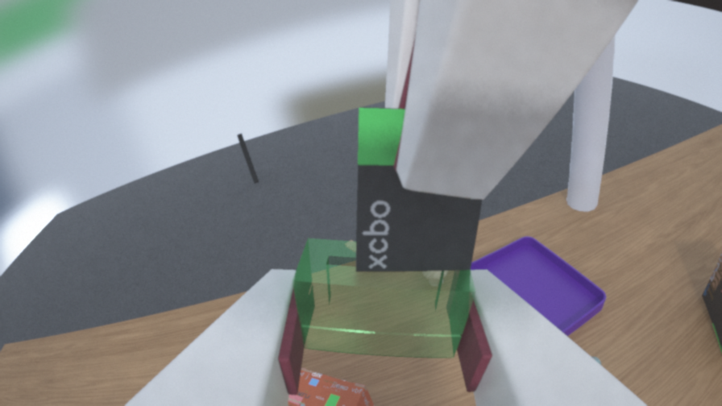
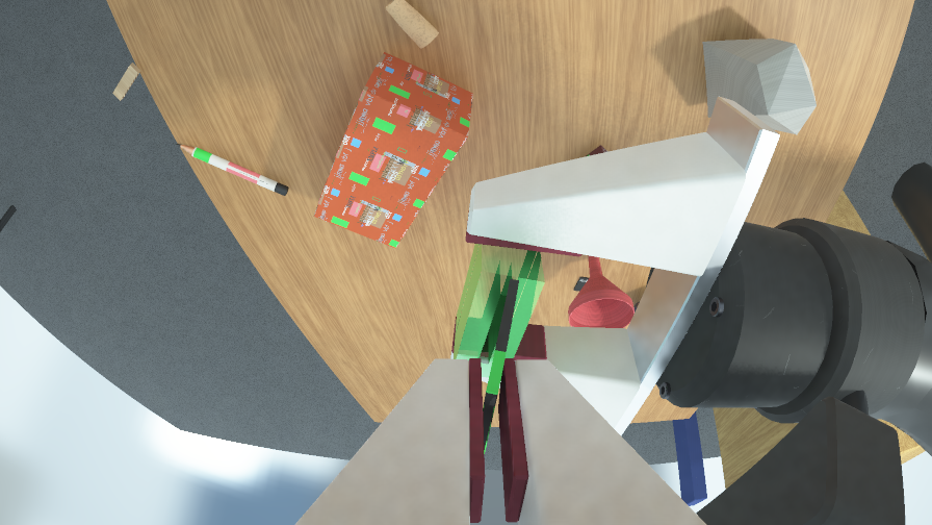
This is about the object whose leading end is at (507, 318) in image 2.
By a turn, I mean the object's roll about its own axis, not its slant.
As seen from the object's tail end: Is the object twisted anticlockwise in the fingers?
No
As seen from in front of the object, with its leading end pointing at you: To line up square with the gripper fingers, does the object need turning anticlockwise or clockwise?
Clockwise
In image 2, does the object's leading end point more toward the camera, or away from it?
Away
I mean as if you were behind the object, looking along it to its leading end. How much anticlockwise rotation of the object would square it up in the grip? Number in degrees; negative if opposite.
3.3
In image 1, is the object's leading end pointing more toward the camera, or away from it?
Away
